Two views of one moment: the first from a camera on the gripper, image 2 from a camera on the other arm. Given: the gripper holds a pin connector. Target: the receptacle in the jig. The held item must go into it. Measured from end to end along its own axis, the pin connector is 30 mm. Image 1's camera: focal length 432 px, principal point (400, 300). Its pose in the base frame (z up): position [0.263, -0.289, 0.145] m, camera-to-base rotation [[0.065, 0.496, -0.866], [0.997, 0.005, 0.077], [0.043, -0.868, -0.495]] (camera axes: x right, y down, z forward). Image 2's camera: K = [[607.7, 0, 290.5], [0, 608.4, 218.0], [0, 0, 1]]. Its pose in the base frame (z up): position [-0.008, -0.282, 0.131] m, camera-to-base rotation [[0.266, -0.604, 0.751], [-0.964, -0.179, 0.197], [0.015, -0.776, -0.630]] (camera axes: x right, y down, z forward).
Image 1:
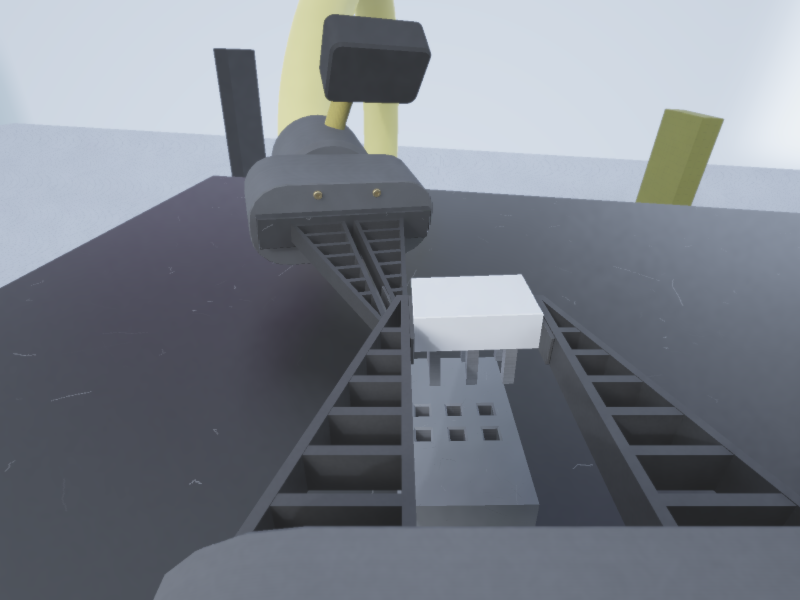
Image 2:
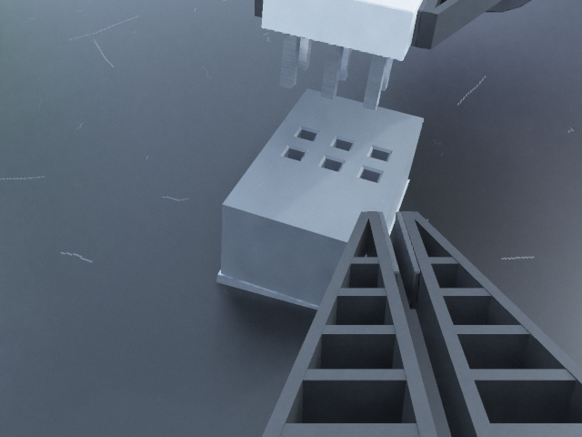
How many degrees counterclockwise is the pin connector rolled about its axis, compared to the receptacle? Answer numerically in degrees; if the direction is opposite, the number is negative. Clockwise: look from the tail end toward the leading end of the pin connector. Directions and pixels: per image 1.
1

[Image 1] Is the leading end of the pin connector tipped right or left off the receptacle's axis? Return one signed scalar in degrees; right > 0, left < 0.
0

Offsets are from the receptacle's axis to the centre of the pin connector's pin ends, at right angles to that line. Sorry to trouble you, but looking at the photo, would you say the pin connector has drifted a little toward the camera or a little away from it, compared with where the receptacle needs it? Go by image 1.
away

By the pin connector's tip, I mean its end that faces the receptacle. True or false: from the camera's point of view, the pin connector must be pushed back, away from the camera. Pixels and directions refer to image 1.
False

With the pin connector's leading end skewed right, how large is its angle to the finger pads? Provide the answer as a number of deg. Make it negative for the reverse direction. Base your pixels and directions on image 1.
2

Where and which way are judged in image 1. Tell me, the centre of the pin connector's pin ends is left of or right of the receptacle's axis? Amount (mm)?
3.6 mm right

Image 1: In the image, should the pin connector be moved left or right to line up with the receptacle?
Left

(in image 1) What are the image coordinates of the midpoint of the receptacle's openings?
(455, 421)

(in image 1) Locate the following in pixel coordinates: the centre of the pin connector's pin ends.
(468, 369)

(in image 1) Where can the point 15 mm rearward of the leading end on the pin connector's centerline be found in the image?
(470, 333)

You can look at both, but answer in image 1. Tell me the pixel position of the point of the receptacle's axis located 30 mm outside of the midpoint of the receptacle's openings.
(458, 355)

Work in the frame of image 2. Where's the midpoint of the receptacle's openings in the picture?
(337, 153)

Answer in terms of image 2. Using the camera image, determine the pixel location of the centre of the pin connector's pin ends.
(334, 86)

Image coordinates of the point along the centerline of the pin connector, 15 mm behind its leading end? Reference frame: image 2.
(342, 35)

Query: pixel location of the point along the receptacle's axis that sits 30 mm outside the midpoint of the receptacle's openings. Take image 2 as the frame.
(352, 63)

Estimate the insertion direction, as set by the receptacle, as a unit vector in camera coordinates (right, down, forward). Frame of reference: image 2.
[-0.09, 0.76, 0.65]

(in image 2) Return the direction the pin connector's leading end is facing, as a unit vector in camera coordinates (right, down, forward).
[-0.09, 0.76, 0.64]

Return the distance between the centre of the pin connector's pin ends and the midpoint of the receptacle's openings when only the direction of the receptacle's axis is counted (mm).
22.7

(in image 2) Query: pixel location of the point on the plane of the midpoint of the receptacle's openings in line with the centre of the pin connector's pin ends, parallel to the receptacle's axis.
(324, 152)

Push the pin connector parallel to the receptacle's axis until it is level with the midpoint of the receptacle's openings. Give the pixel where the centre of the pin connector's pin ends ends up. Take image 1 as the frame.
(465, 418)
